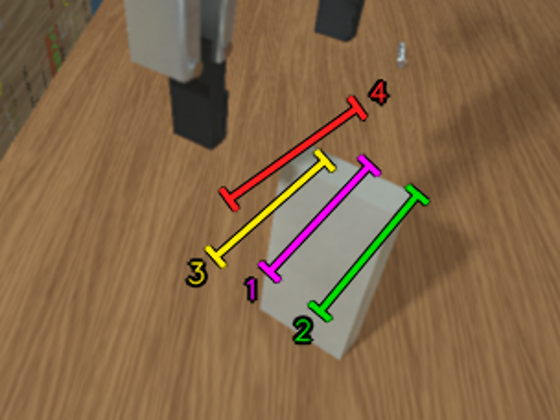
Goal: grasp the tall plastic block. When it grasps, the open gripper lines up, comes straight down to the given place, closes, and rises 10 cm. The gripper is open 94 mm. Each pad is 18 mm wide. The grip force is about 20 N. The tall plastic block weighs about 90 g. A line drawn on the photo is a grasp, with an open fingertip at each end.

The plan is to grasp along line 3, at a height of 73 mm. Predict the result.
It's held firmly, and lifts cleanly.
